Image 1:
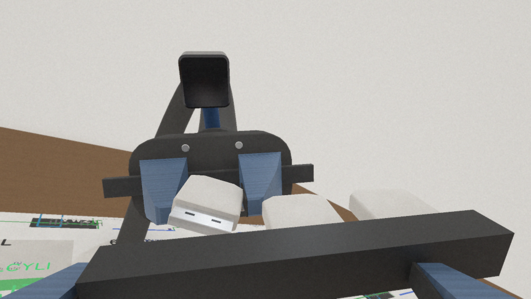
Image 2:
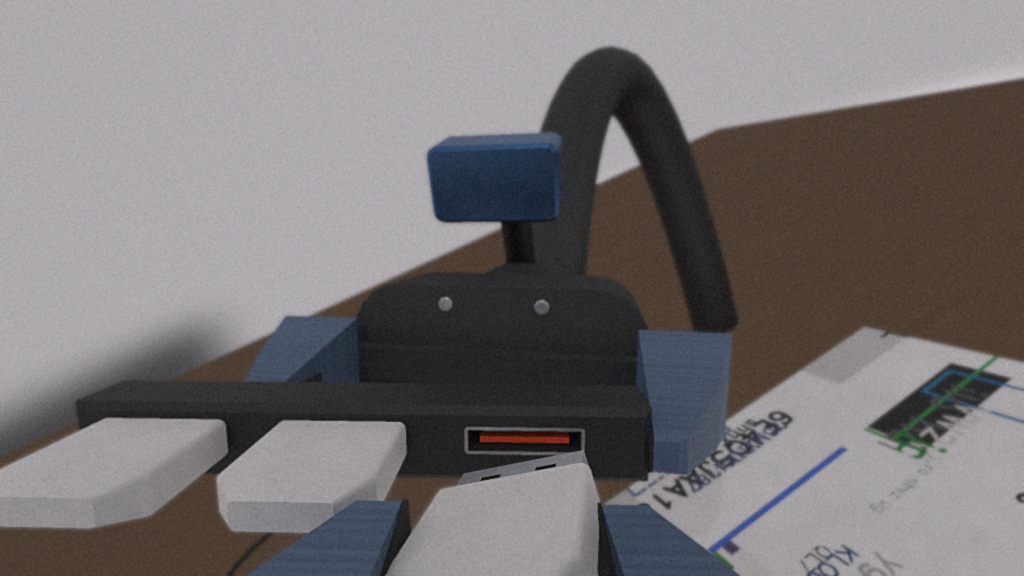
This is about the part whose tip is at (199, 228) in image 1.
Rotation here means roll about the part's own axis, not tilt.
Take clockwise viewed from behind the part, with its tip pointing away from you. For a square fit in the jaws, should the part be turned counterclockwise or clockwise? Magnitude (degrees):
18 deg clockwise
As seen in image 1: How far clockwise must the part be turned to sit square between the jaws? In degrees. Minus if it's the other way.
-18
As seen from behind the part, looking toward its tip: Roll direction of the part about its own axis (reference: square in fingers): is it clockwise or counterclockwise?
Counterclockwise
